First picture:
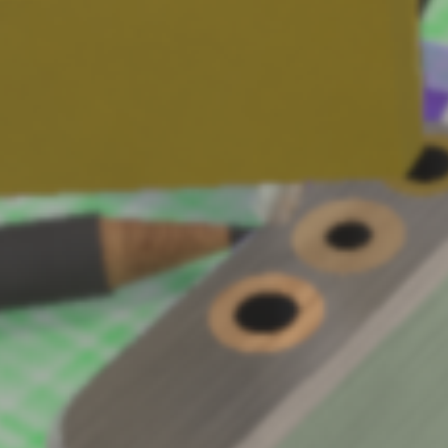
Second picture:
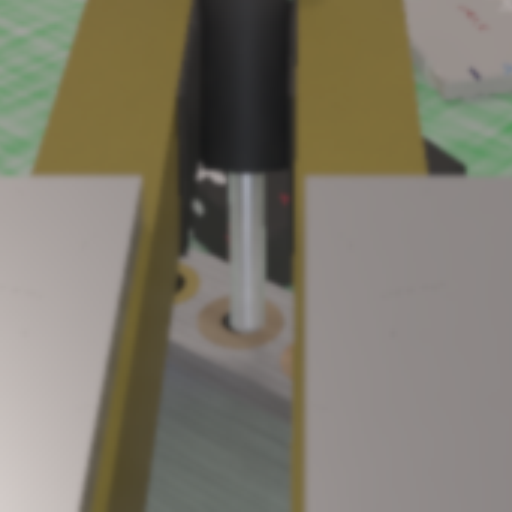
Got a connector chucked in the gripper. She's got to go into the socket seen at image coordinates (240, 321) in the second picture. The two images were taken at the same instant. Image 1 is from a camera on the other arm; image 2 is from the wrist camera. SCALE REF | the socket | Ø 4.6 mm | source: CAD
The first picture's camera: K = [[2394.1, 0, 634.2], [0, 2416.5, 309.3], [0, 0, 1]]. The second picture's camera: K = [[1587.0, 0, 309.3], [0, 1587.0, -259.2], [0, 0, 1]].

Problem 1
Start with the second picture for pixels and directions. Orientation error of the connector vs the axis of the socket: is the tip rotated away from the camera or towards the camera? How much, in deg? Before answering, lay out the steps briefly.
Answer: If it were straight, the connector would be seen about 54° from end-on
It's seen about 79° from end-on
Its rear end leans 79 - 54 = 25° away from the camera, so its tip points towards the camera
Final answer: towards, 25 degrees
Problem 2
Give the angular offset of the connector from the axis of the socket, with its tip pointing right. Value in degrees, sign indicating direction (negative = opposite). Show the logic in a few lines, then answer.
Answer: Tip at [247, 329]
30 mm back along its center line: [246, 63]
If it were straight, that would be at [252, 93]
The difference has a component of 6.8 px left
At about 8.81 px/mm, that's 6.8 / 8.81 = 0.8 mm
Its rear end leans asin(0.8 / 30) = 2° that way, so its tip points right
Final answer: 2
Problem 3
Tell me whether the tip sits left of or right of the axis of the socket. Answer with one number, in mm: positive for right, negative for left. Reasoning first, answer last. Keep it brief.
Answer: Tip at [247, 329], socket at [240, 321]
Gap along the axis ≈ 3.9 mm
Pushed straight in, it lands at [246, 358]
Its miss has a component of 7.2 px right
Scale that way ≈ 8.52 px/mm
Offset = 7.2 / 8.52 = 0.8 mm
Final answer: 0.8
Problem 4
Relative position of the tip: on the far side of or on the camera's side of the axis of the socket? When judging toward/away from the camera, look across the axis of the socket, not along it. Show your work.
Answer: The second picture: tip at [247, 329], socket at [240, 321]
The first picture: tip at [270, 214], socket at [348, 236]
Let g be the gap along the axis, d the offset away from the second picture's camera, and s the offset to the right in the second picture
s ≈ 0.8 mm
In the second picture it looks -0.9 mm out along the axis: 0.81 g + 0.59 d = -0.9
In the first picture it looks -6.9 mm across the axis (right is positive): 1.0 d - 0.06 s = -6.9
Solving: g = 3.9 mm, d = -6.9 mm
Final answer: camera's side
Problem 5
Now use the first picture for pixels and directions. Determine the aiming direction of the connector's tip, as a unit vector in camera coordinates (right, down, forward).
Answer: [-0.41, 0.72, 0.56]
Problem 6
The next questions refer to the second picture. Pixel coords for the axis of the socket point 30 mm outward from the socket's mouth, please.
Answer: [244, 94]
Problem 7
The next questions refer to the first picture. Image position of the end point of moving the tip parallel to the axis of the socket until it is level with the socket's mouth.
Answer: [274, 247]
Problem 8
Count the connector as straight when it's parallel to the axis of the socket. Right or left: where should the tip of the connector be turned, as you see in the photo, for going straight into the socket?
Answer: right
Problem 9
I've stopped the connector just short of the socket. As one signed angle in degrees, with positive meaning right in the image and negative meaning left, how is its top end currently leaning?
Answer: 25°
